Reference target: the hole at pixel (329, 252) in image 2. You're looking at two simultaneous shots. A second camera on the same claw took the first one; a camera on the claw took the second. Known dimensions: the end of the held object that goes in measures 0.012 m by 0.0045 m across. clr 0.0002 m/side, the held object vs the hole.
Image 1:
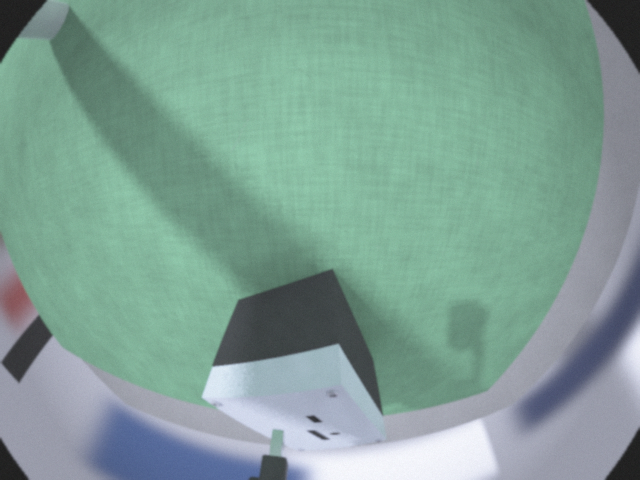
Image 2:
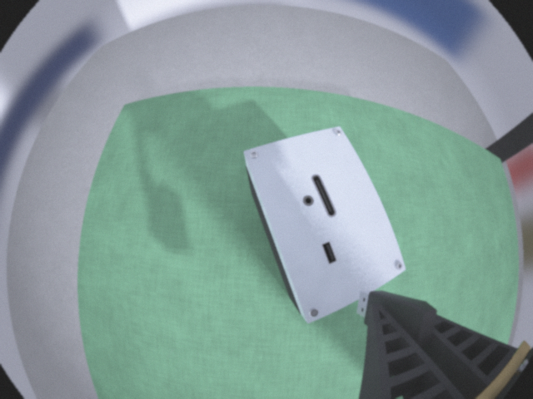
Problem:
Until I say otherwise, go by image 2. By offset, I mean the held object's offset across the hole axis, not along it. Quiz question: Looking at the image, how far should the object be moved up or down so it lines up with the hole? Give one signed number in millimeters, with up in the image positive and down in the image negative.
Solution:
+24 mm

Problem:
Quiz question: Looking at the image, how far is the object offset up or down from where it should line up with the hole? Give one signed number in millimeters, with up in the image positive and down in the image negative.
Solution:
-24 mm

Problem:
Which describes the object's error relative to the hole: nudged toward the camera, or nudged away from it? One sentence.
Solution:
It's nudged away from the camera.

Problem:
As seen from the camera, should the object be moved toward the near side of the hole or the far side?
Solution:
near

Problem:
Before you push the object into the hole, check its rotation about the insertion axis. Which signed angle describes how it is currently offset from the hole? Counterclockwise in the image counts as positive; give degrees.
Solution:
-26°

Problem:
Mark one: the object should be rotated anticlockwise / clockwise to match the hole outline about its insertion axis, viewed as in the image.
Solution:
anticlockwise

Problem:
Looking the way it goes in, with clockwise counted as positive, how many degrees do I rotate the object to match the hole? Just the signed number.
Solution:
-26

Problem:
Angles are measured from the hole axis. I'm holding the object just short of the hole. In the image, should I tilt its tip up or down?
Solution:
Down

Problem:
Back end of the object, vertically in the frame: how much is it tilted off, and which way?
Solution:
2°, down

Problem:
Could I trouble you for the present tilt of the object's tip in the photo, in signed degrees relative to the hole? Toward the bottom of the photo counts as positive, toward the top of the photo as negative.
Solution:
-2°
